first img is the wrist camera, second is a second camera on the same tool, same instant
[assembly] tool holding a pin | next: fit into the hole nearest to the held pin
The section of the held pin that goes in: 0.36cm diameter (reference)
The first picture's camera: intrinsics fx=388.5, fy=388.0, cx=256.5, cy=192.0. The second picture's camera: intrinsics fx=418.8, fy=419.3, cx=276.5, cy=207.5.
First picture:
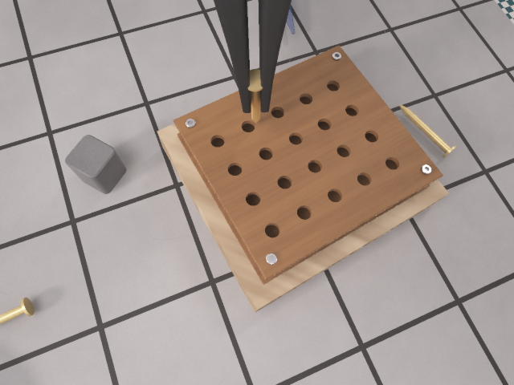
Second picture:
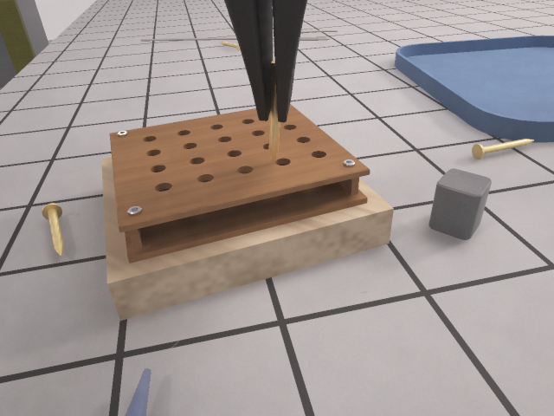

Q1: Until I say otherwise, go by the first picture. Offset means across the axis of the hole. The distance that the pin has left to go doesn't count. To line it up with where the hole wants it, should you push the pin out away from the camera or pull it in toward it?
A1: Pull in

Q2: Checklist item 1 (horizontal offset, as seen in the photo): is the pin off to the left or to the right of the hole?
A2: Right

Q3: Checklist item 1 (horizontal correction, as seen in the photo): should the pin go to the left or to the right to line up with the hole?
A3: Left

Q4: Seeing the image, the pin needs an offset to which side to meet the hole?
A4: The left

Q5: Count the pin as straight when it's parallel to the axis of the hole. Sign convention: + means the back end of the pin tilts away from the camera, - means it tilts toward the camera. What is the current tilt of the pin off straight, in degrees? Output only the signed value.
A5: -8

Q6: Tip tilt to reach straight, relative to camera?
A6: 8° toward the camera.

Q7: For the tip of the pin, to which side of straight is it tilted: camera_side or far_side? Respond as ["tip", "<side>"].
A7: ["tip", "far_side"]

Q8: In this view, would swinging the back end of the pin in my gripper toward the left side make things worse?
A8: Yes

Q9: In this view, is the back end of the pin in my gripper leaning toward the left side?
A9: Yes
